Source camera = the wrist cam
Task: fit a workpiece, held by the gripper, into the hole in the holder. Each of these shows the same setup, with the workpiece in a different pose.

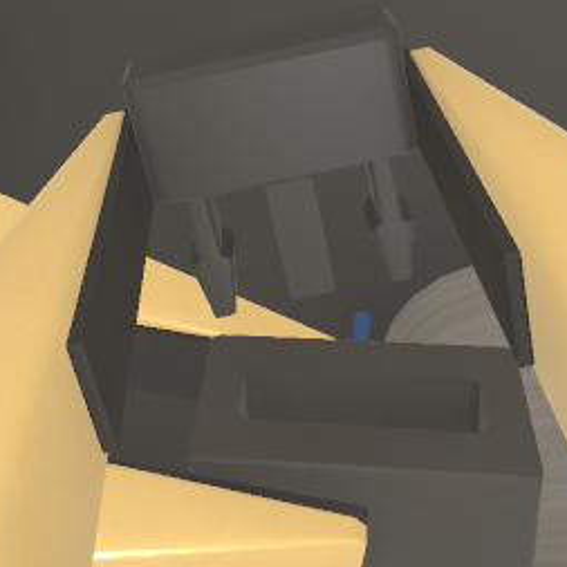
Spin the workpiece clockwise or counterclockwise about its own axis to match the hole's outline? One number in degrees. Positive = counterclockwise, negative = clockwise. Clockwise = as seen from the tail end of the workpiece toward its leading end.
-10
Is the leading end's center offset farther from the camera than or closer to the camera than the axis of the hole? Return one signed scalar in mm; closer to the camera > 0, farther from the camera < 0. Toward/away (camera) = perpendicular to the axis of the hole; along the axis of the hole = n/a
-9.8
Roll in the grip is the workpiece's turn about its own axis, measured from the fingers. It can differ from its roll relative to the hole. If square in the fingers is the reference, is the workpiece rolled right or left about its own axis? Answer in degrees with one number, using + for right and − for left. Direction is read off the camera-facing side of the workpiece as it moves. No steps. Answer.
0
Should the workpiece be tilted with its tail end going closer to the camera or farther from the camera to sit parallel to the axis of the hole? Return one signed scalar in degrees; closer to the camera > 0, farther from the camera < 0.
+2
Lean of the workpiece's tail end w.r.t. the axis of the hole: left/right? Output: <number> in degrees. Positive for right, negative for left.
-8

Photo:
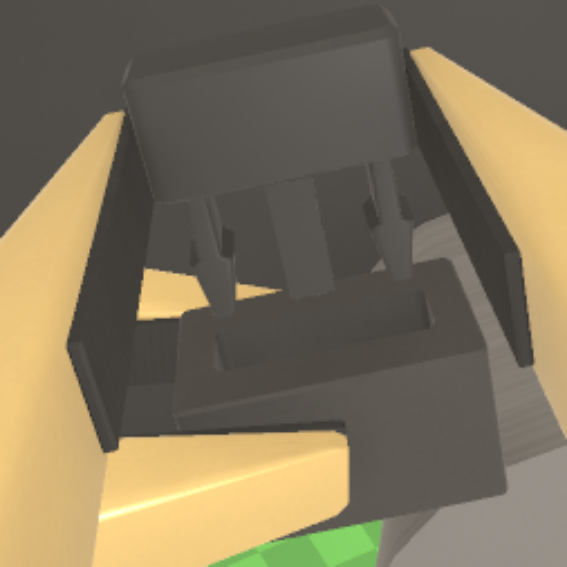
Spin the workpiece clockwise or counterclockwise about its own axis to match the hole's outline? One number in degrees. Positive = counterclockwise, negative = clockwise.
0
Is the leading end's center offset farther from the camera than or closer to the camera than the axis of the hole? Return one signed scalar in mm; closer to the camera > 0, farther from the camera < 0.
0.0
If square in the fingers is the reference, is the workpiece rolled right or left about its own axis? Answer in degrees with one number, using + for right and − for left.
0
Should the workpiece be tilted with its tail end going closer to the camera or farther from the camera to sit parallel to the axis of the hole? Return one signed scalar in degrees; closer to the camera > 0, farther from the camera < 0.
0
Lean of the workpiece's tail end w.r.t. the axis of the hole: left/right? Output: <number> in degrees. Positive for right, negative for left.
0

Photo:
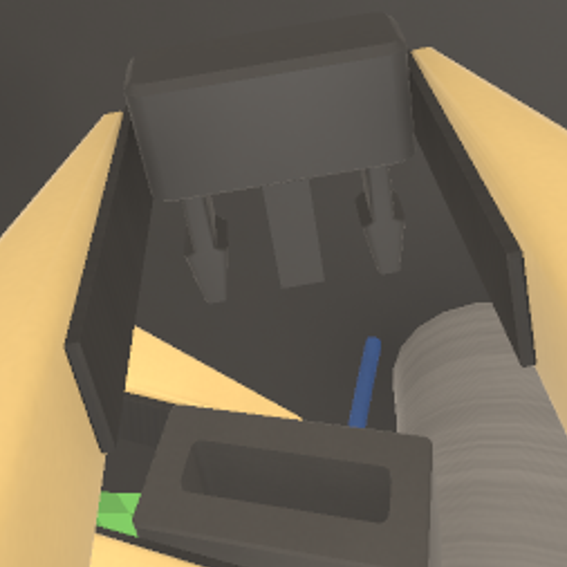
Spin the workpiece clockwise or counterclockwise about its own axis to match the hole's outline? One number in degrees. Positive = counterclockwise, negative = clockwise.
-18
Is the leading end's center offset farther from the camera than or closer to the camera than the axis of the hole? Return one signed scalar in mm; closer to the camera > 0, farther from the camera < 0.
-7.9
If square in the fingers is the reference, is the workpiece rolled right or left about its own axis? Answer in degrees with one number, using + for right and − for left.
0
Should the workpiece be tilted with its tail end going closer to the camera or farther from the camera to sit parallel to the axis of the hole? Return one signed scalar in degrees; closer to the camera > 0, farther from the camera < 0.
0
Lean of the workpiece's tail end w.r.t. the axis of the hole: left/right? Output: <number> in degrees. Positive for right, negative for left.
0

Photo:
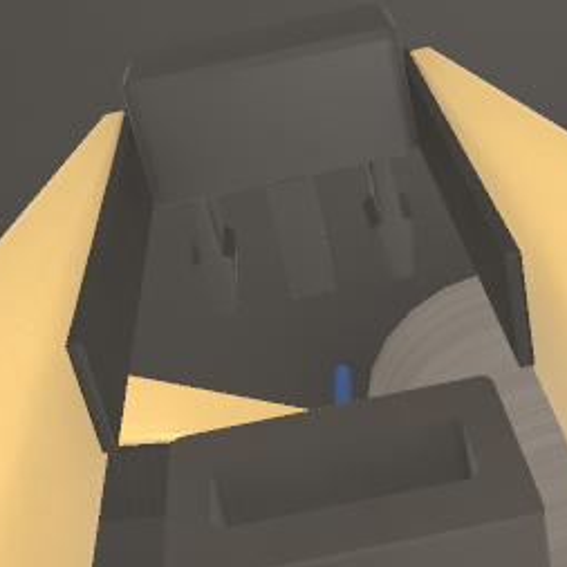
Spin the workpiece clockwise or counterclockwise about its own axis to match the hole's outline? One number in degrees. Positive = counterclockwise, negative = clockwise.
0
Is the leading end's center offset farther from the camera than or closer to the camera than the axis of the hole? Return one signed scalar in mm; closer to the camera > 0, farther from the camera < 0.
-19.0
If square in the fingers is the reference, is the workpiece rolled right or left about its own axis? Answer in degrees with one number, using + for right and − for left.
0
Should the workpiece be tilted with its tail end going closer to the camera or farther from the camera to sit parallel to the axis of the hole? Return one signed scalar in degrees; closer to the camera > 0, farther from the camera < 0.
-1
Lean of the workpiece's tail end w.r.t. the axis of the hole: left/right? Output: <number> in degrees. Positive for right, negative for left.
-1

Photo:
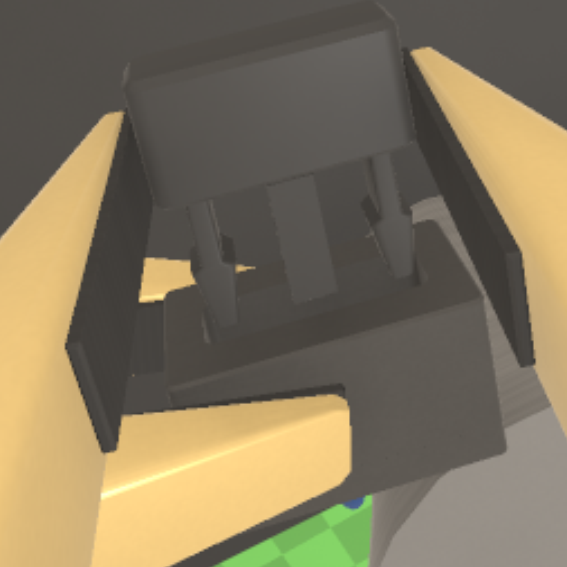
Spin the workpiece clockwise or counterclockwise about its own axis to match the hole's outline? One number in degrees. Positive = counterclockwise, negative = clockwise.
0
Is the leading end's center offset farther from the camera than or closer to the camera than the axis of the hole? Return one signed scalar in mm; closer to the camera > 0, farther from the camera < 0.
0.0
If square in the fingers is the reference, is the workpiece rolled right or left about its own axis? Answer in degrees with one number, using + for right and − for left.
+6
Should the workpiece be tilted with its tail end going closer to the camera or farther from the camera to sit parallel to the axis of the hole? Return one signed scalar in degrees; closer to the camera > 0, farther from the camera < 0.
0
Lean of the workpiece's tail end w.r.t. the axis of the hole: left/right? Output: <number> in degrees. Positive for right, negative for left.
0

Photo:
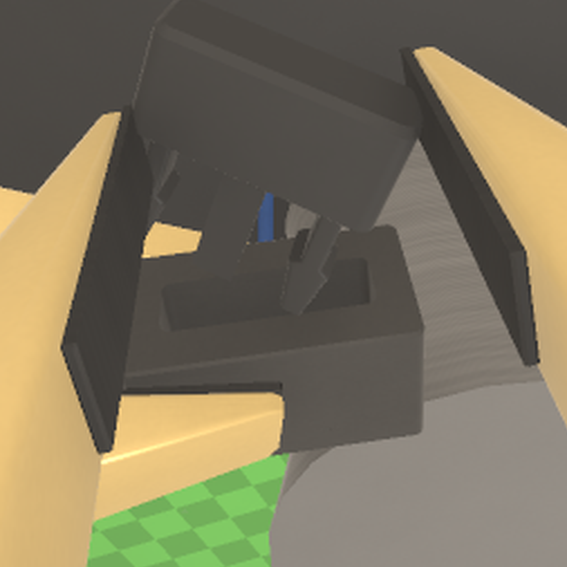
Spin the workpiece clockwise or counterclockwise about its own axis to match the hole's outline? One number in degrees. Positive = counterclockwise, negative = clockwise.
+22
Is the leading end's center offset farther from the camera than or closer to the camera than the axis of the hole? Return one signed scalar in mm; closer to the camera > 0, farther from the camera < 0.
-2.9
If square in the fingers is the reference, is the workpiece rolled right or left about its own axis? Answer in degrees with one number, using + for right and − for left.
-23
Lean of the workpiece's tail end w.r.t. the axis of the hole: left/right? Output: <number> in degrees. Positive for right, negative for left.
+22

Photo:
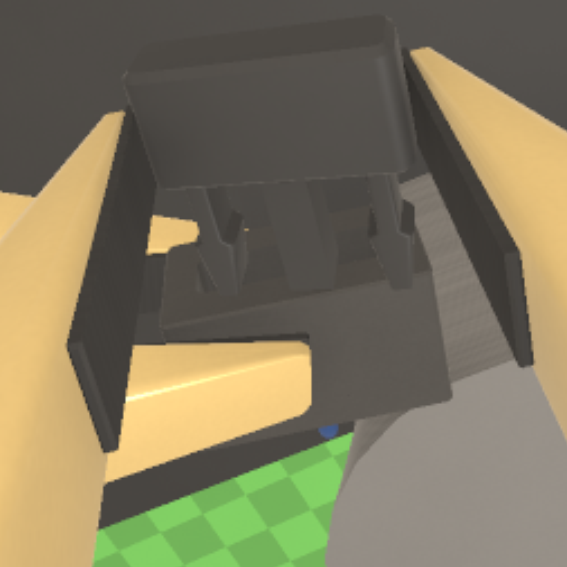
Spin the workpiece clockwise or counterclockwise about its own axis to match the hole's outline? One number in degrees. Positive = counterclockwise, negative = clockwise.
+14
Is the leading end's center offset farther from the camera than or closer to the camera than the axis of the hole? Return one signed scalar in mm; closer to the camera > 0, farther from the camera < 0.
+14.0
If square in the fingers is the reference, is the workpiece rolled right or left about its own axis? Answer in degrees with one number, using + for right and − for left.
-14
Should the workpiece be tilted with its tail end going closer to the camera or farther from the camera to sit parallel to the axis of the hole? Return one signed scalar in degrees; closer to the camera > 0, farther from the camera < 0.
-2
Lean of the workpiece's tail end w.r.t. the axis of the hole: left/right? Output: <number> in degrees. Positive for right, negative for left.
-2

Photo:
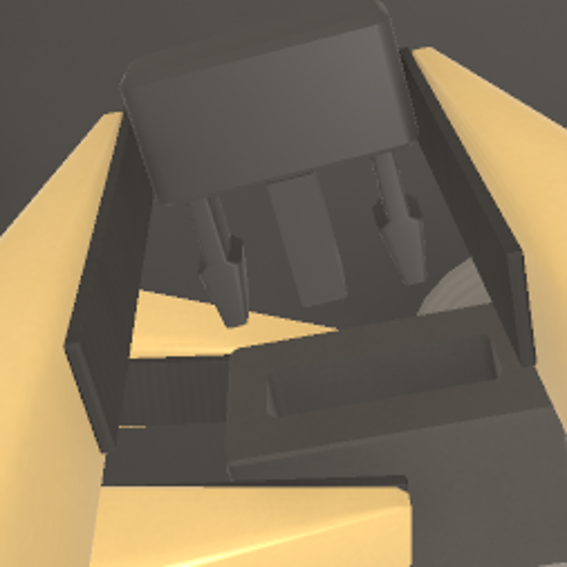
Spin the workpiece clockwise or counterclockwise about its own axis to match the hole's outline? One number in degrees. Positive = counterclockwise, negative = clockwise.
-1
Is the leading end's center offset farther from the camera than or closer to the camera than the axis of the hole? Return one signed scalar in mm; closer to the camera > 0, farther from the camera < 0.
-3.9
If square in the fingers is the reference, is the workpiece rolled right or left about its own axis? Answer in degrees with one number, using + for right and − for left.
-2
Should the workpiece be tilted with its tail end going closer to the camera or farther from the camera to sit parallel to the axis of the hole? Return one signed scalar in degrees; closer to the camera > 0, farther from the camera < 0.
+5
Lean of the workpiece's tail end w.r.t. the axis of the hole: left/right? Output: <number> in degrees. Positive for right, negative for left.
-3
